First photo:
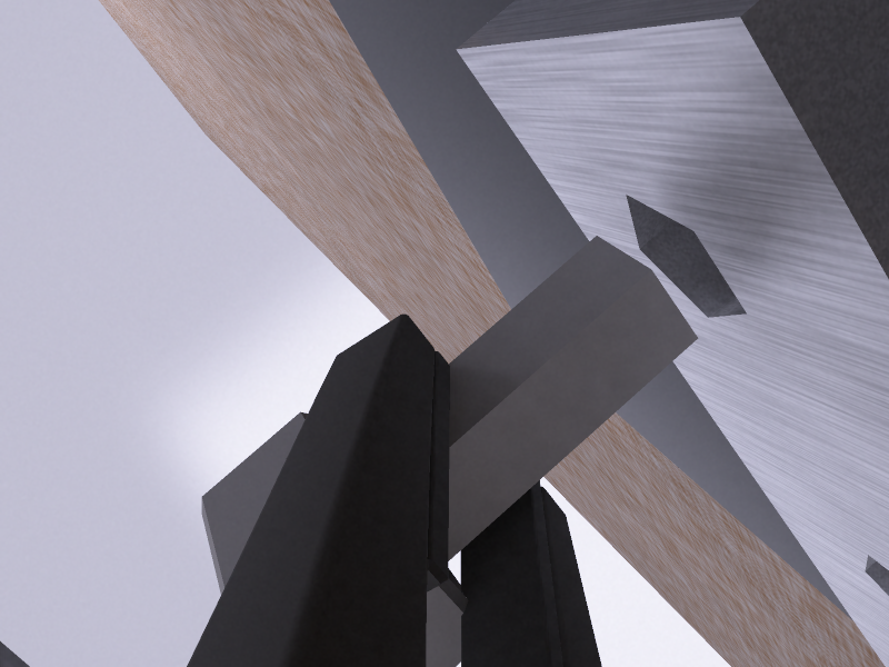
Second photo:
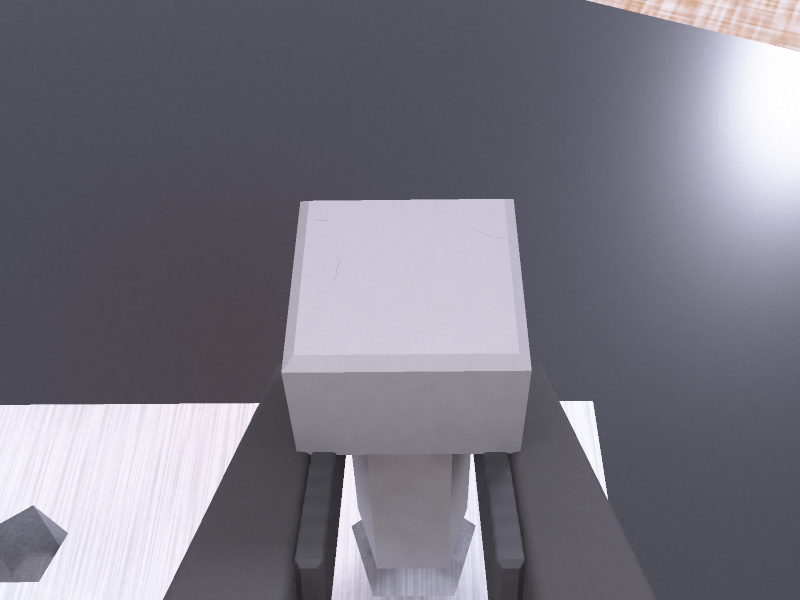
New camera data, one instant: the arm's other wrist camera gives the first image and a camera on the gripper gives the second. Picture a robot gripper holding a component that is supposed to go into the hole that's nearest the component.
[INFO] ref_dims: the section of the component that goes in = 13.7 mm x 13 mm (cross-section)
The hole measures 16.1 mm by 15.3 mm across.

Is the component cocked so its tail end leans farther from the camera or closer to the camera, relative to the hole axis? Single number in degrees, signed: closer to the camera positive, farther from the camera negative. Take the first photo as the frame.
0

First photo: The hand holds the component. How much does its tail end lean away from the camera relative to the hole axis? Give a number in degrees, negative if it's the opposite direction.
0

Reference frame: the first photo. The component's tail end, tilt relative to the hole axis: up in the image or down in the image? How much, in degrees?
0°

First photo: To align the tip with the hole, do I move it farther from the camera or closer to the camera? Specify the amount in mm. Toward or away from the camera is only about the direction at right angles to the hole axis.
0.4 mm closer

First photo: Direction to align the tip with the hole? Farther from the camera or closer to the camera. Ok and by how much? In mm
0.4 mm closer
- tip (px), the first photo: (644, 292)
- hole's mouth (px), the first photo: (681, 261)
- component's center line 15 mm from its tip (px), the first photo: (528, 395)
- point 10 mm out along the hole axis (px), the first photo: (604, 329)
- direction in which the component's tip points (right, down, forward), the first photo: [0.75, -0.65, 0.10]
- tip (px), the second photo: (412, 524)
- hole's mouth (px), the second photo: (413, 544)
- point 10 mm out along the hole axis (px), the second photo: (412, 506)
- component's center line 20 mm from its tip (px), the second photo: (410, 435)
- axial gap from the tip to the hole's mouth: 4.6 mm
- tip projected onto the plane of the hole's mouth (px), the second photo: (412, 541)
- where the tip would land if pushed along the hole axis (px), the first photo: (679, 261)
